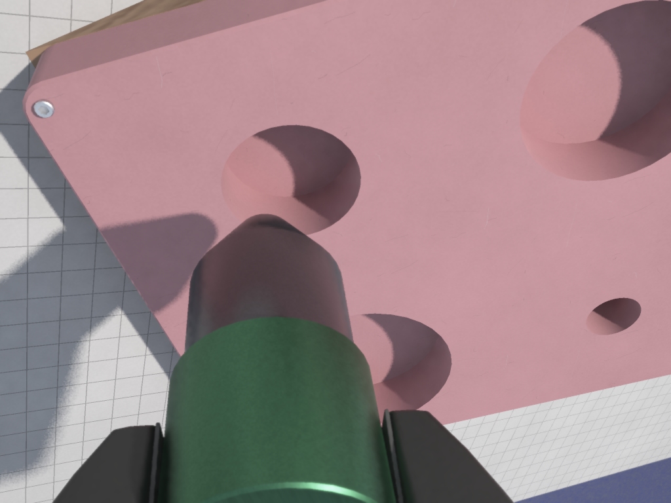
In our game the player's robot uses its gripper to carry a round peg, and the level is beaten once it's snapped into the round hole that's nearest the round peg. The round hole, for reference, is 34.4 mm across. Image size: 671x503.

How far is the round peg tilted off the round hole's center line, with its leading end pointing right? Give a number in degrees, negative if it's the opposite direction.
0
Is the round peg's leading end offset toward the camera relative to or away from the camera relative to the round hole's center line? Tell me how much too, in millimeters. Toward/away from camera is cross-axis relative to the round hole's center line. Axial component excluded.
0 mm
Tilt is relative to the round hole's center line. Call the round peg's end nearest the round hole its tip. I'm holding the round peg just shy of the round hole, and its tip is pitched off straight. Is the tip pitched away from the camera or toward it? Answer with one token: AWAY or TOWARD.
AWAY
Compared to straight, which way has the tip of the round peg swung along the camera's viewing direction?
Away from the camera
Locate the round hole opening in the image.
(291, 184)
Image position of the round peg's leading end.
(264, 237)
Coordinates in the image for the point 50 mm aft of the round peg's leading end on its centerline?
(272, 411)
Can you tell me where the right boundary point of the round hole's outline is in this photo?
(360, 180)
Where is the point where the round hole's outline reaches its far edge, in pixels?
(294, 236)
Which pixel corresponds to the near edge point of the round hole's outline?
(288, 125)
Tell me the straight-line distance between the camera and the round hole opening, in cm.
17.8 cm
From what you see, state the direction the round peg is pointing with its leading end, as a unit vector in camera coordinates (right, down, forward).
[-0.11, -0.61, 0.78]
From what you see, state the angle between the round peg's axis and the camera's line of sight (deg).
37°
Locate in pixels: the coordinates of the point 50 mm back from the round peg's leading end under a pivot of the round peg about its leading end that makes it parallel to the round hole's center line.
(272, 426)
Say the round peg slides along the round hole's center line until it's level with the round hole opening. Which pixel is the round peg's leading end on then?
(262, 184)
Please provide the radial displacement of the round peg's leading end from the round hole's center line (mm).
7 mm
